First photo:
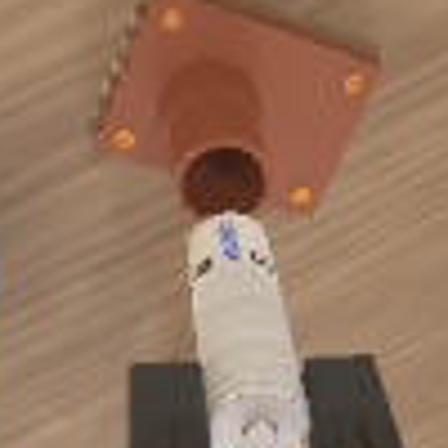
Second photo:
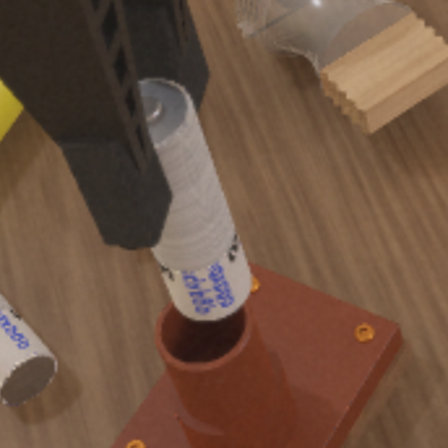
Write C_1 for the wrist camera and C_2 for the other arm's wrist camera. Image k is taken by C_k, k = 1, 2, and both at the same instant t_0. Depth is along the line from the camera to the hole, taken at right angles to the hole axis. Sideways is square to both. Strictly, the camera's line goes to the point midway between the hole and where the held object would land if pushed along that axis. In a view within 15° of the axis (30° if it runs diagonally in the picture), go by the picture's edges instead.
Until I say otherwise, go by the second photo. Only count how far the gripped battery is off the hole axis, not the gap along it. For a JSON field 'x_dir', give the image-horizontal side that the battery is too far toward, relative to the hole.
right
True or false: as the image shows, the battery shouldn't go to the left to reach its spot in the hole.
False
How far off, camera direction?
3.0 mm too close to the camera.
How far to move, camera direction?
3.0 mm away from the camera.
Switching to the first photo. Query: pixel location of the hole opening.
[224, 185]
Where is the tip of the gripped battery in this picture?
[227, 247]
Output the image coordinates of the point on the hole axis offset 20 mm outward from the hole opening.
[234, 238]
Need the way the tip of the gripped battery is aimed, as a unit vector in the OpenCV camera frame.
[0.01, -0.33, 0.95]
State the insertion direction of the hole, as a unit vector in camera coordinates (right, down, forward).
[0.01, -0.33, 0.95]
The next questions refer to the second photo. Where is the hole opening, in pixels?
[203, 325]
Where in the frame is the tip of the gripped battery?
[212, 287]
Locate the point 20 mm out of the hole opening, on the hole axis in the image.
[179, 267]
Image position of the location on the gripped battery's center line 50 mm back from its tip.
[145, 112]
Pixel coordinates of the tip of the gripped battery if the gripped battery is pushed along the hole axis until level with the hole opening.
[228, 329]
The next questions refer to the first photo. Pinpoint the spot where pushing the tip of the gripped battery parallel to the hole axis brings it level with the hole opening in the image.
[220, 208]
